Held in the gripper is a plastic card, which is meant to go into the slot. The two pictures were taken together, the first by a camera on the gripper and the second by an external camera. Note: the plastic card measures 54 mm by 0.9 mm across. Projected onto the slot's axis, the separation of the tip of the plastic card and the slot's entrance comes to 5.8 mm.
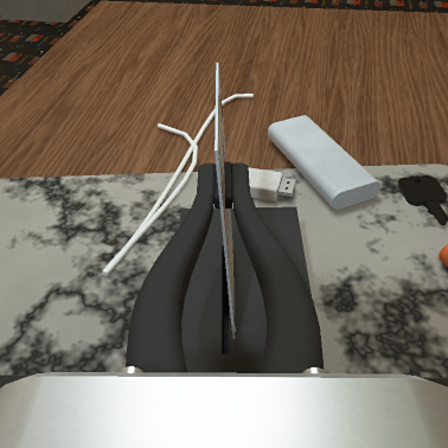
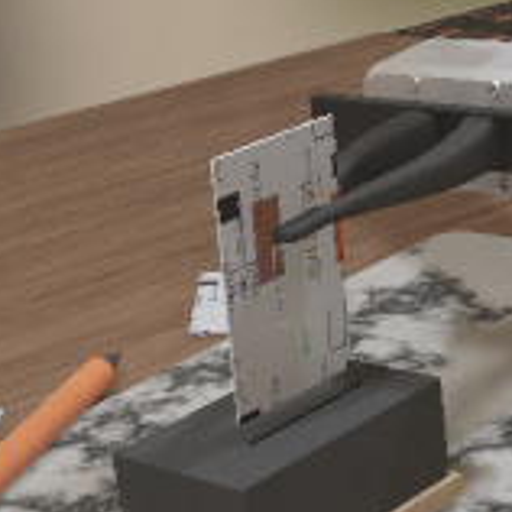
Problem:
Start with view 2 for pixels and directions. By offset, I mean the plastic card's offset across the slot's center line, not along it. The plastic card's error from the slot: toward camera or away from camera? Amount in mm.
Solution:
Away from camera, 1.5 mm.

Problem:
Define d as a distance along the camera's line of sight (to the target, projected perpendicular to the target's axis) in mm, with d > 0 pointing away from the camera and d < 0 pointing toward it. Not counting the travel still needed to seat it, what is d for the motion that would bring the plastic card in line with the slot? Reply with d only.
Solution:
-1.5

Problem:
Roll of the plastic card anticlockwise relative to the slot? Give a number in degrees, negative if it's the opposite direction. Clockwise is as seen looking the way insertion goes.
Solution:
0.0

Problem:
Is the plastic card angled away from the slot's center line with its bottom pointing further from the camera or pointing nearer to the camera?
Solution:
Further

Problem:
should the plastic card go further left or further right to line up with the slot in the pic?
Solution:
further right

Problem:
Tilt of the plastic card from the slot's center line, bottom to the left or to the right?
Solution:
Left

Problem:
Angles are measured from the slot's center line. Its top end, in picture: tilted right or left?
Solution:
right

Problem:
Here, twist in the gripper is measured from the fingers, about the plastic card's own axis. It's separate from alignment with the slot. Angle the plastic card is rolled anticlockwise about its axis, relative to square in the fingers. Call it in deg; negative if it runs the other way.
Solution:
0.0
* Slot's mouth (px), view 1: (225, 294)
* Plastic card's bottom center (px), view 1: (232, 282)
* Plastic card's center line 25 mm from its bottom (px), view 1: (228, 239)
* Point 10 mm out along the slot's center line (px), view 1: (225, 277)
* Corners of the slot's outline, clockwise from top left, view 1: (222, 245), (228, 245), (229, 353), (222, 353)
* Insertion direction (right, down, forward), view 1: [0.05, 0.80, 0.59]
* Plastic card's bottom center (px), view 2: (296, 395)
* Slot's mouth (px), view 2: (307, 412)
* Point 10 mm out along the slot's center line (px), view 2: (303, 383)
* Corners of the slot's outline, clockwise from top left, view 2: (245, 443), (359, 381), (365, 382), (251, 444)
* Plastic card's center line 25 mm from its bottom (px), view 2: (290, 323)
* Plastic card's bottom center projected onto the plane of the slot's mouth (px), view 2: (298, 411)
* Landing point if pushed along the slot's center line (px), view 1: (232, 292)

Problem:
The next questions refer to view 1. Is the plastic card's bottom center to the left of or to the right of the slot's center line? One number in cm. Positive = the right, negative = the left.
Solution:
+0.31

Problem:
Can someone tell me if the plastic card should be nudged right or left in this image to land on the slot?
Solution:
It should be nudged left.

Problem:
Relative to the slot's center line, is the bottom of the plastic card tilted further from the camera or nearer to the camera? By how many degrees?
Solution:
0.1° nearer
